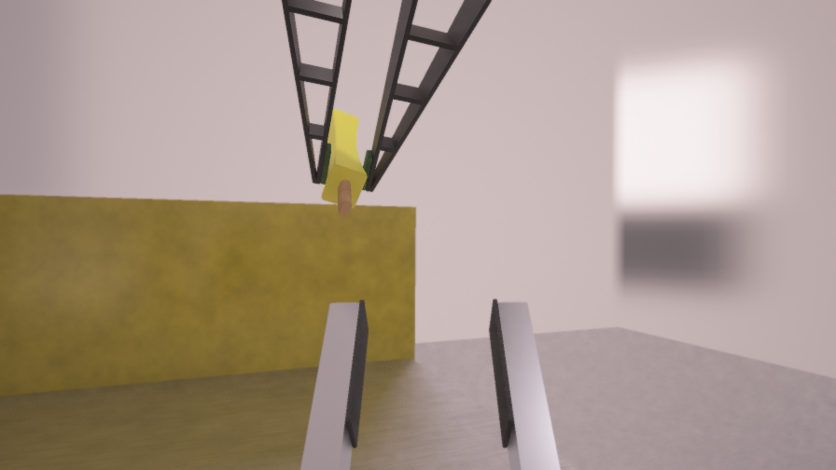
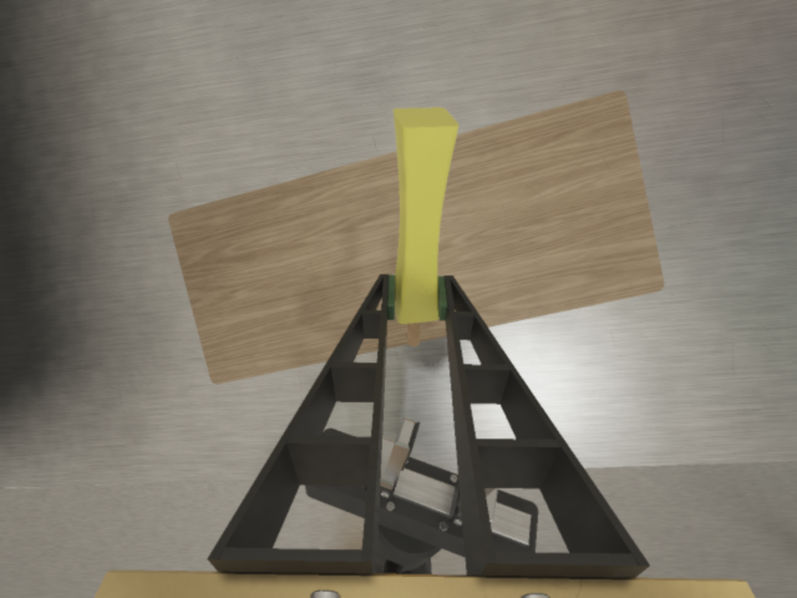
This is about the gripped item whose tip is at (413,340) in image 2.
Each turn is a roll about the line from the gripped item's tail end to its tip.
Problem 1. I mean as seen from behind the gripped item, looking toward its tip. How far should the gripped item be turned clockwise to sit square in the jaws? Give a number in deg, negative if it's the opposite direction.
10
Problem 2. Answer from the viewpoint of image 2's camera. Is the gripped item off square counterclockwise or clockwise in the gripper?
counterclockwise
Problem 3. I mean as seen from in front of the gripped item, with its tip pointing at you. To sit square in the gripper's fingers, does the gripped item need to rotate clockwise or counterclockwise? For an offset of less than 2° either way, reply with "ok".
counterclockwise
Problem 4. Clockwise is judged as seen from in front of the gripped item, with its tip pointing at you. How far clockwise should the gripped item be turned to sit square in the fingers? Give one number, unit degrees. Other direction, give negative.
-10
